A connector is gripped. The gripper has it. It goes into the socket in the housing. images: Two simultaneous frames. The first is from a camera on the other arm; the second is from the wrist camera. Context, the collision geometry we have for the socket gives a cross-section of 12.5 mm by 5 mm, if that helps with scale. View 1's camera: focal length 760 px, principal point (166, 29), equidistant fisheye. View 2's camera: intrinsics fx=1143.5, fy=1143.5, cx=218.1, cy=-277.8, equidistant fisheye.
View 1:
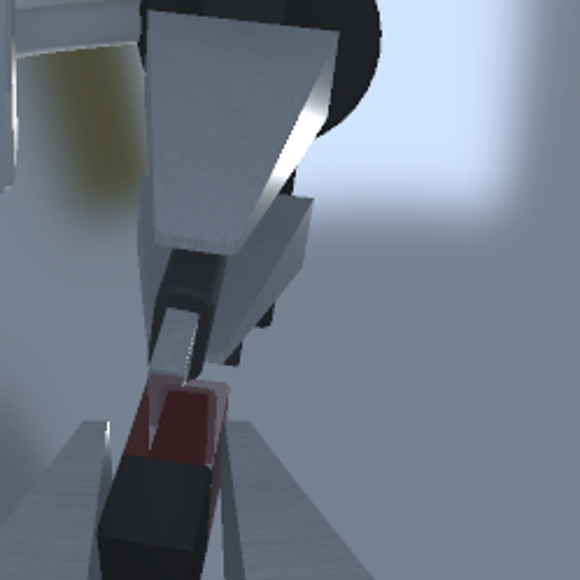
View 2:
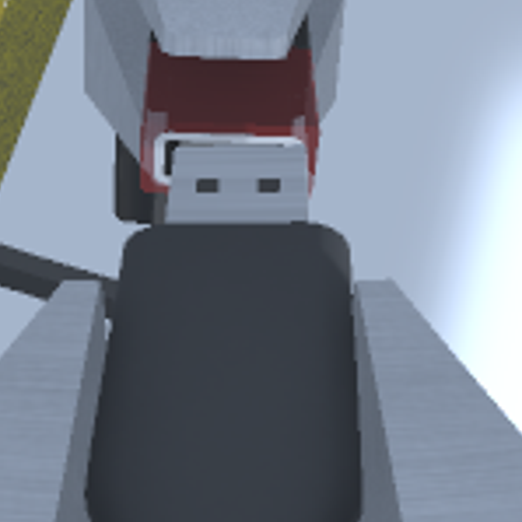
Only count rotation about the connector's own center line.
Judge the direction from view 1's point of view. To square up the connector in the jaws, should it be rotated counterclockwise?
Yes

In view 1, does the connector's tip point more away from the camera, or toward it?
Toward

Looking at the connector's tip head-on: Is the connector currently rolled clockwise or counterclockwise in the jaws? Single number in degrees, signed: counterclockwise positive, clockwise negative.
-3

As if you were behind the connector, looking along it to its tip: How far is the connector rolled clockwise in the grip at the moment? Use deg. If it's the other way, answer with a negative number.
-3
